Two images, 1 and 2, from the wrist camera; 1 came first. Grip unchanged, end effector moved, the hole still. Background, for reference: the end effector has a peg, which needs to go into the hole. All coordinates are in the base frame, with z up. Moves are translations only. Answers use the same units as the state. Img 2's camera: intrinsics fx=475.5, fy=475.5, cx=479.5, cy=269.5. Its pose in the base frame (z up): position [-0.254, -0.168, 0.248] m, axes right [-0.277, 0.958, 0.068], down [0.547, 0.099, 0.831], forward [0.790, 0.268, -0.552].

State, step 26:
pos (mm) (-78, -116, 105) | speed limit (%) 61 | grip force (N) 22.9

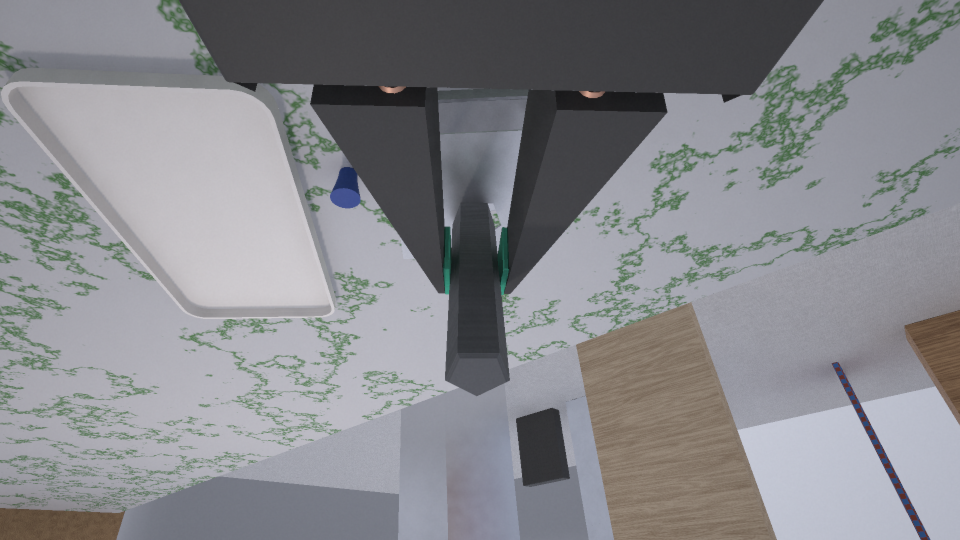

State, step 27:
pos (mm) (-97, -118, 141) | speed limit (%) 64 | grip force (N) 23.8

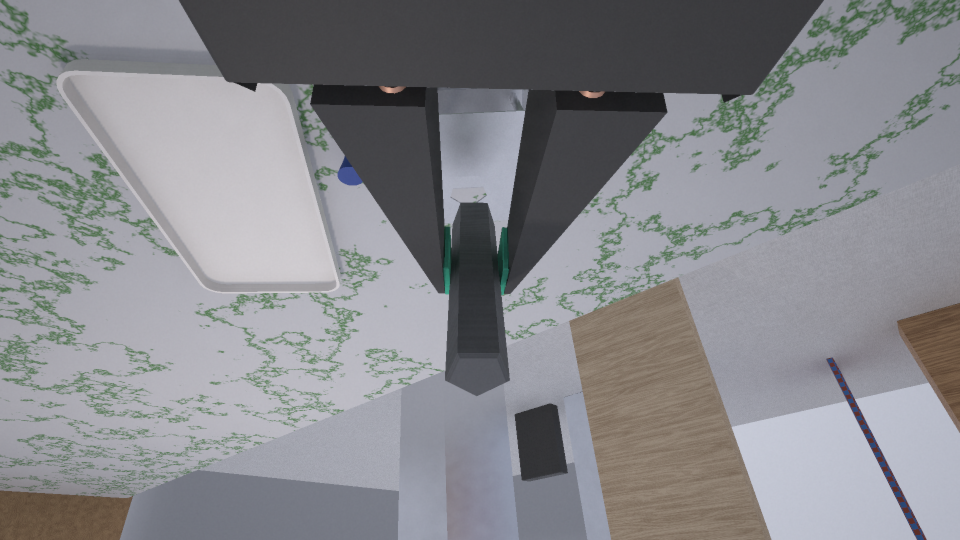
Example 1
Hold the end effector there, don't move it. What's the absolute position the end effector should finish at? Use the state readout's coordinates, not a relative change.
(-97, -118, 141)

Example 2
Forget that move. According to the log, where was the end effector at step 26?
(-78, -116, 105)

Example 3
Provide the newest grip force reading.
23.8 N
